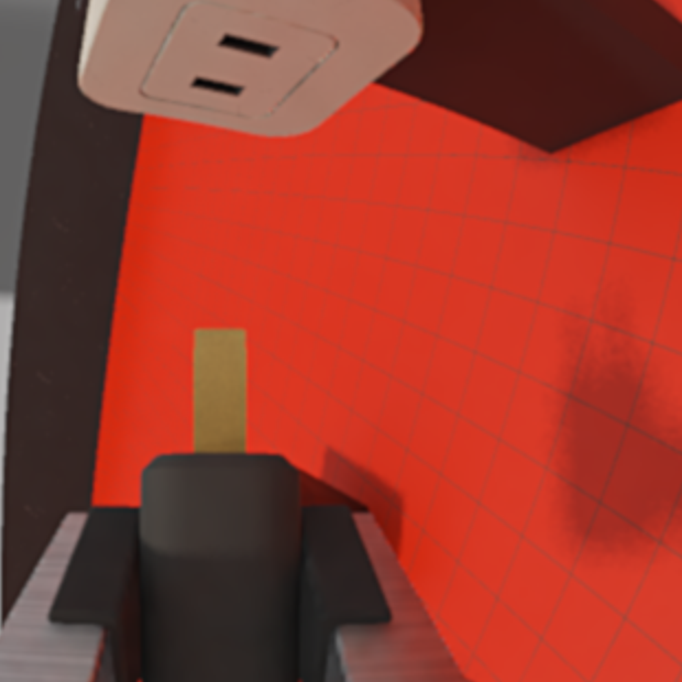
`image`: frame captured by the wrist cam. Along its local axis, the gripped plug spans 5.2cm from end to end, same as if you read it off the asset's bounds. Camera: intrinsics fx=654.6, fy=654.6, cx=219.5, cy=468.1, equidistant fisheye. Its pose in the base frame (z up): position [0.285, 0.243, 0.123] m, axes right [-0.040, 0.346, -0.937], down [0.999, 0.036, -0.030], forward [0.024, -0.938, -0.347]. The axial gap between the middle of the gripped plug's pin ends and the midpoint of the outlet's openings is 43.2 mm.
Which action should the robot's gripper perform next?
Swing the gripped plug's back end 2° to the left and 6° away from the viewer, pivoting on its tip. Turn it 20° clockwise, as seen from its back end. Then slide it straight in.
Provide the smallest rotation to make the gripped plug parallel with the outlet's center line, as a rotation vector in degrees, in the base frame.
[0, 0, -6]
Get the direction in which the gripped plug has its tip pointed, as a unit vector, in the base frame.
[-0.99, -0.10, 0.00]
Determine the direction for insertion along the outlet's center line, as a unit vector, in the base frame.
[-1.00, 0.00, 0.00]
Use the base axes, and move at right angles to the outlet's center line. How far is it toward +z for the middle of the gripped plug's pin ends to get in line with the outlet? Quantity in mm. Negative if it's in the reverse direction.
-0.1
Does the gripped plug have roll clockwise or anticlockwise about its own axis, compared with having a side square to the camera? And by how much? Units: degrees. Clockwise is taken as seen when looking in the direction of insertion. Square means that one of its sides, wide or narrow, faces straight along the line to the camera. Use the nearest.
0°
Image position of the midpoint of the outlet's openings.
(232, 67)
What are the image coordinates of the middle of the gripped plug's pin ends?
(219, 342)
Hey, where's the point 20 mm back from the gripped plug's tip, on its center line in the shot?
(219, 493)
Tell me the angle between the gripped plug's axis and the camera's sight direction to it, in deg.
75
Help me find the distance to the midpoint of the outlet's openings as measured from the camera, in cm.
10.4 cm
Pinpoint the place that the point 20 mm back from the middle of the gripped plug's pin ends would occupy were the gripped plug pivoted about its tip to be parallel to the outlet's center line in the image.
(213, 493)
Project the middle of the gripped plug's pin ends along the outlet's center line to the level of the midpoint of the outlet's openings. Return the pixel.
(231, 67)
